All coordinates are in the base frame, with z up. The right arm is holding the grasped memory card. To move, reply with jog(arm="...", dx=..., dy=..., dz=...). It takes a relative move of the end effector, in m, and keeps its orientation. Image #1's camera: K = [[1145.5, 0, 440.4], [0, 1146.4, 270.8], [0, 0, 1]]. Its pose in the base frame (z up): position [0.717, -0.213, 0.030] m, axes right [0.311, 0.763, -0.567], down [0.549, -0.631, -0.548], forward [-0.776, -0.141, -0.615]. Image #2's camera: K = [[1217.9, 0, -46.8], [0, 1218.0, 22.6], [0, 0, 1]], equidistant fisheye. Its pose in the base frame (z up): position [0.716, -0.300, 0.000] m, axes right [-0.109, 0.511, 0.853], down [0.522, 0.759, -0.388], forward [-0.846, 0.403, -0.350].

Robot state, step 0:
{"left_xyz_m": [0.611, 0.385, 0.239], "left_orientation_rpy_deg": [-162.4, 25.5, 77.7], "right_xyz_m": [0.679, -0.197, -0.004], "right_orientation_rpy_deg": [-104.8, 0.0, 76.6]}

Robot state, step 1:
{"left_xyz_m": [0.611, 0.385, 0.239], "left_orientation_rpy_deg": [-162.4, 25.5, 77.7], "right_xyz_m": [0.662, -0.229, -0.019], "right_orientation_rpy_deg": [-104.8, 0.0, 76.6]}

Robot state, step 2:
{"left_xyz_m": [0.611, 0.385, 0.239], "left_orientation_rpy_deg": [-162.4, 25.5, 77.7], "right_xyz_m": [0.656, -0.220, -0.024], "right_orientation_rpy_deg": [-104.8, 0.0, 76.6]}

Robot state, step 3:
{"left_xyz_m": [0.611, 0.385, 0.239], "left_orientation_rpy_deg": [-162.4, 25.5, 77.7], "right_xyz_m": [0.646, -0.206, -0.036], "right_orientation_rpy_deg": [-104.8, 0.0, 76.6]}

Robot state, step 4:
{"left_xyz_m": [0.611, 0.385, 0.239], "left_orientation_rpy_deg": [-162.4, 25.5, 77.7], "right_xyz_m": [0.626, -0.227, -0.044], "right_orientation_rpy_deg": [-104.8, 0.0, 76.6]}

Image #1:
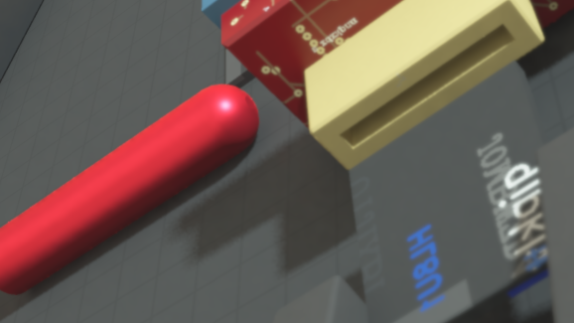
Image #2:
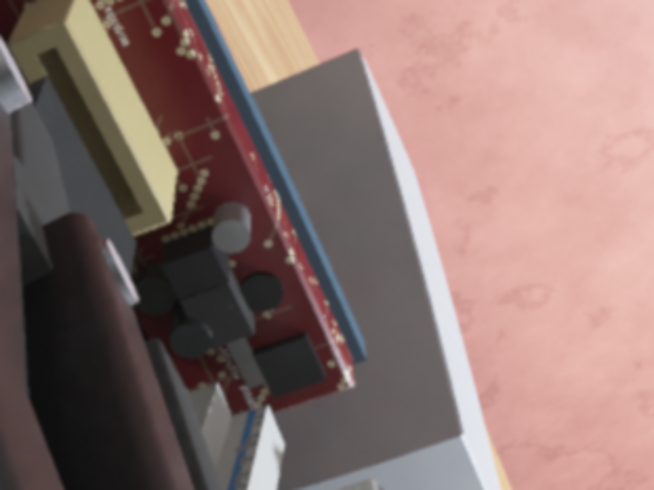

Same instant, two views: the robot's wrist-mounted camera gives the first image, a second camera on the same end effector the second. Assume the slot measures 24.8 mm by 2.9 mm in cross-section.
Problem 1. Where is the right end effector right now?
[0.626, -0.227, -0.044]
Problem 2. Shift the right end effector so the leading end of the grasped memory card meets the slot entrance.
jog(arm="right", dx=-0.007, dy=0.001, dz=0.000)
